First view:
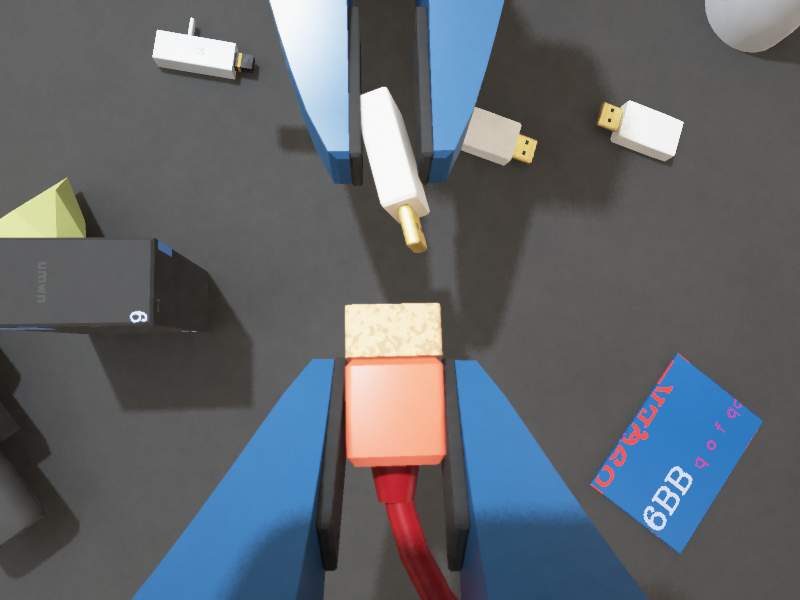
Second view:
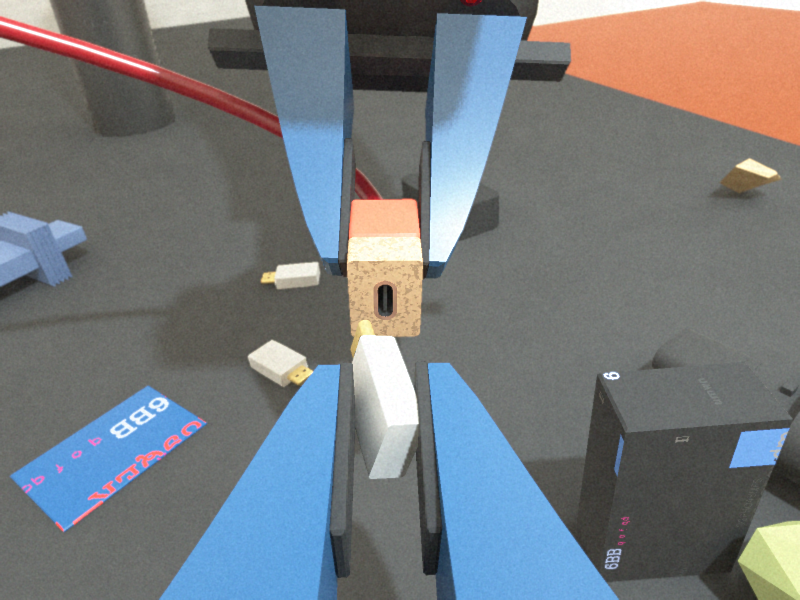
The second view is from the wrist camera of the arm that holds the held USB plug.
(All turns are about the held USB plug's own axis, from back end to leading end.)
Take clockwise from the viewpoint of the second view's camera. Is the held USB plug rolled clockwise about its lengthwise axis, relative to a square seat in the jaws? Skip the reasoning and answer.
Yes

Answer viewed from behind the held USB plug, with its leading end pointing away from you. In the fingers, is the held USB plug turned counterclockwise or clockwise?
Clockwise
